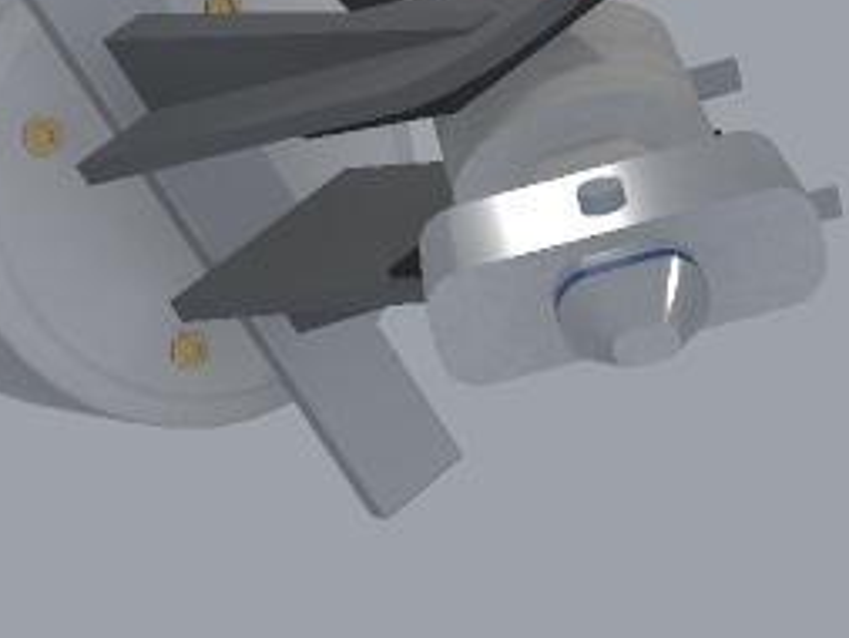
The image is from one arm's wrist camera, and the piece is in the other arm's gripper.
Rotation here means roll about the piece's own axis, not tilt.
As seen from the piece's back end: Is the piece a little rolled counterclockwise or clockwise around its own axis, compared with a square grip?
Counterclockwise

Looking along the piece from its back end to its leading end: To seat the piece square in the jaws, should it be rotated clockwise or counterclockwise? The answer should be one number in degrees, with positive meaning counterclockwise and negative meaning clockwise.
-16

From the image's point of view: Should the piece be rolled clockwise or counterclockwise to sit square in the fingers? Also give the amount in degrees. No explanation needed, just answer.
16° counterclockwise
